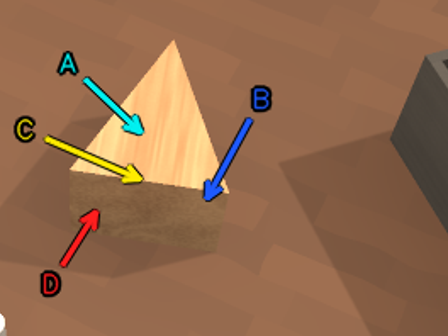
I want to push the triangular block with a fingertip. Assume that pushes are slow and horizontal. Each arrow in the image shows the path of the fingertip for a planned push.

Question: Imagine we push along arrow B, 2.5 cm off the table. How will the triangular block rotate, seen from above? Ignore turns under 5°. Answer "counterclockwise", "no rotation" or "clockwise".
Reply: clockwise
